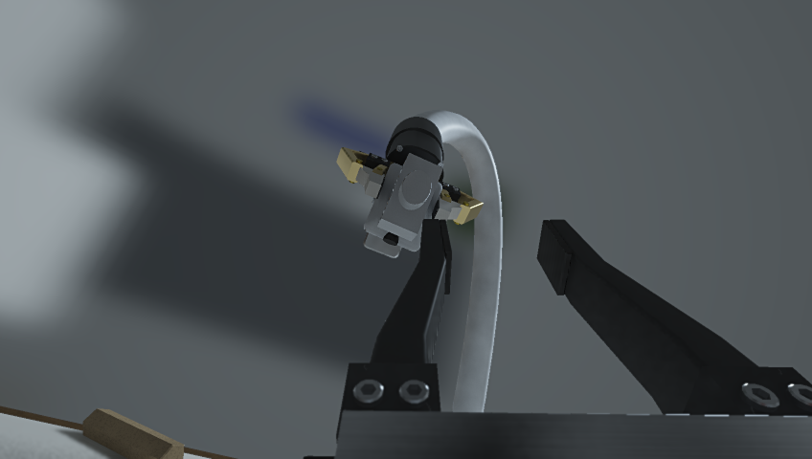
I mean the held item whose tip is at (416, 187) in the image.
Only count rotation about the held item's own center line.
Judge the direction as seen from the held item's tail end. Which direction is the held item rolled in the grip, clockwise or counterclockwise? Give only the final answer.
Counterclockwise
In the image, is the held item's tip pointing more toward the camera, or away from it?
Toward
